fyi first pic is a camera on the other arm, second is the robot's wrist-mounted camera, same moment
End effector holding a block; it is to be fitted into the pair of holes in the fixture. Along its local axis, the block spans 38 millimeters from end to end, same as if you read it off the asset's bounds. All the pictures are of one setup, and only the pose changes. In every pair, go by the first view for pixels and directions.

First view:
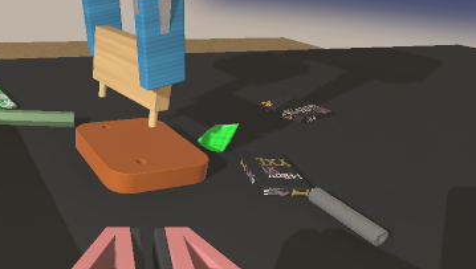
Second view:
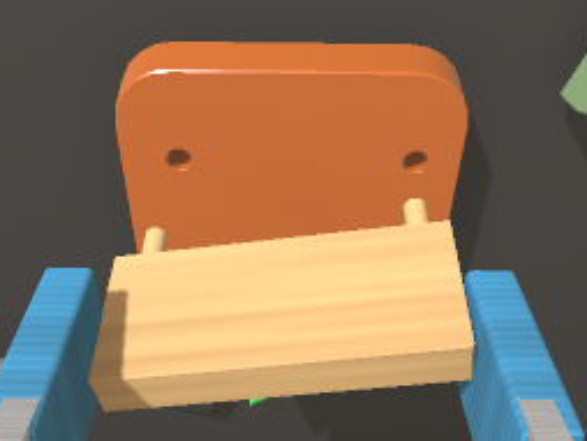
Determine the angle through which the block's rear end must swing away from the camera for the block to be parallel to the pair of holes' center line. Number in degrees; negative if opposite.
1

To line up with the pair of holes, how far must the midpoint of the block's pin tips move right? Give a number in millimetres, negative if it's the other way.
0

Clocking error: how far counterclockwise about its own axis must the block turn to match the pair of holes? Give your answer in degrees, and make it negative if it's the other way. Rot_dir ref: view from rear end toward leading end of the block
-9

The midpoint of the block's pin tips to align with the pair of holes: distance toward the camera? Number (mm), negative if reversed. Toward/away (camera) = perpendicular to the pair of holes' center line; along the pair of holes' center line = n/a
-3
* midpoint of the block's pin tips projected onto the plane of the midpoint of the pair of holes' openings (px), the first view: [122, 145]

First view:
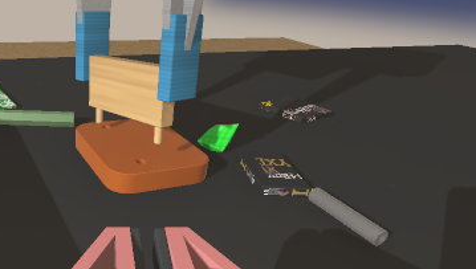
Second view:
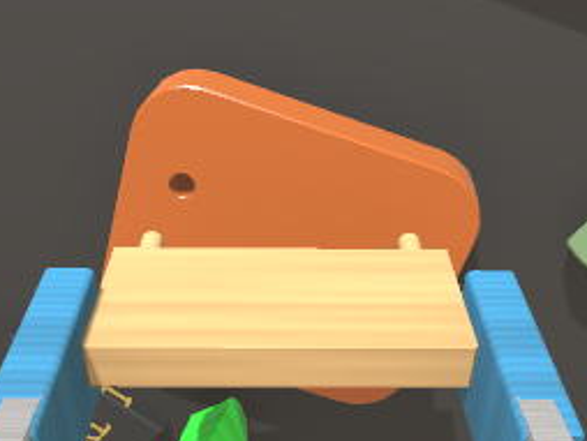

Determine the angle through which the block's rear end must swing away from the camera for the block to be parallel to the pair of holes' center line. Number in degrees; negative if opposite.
-6

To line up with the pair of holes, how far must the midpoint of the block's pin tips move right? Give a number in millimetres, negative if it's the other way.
-2

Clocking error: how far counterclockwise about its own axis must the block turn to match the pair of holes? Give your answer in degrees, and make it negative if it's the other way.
-16

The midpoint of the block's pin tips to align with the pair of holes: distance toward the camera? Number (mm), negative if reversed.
-2
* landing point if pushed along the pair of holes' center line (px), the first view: [125, 144]
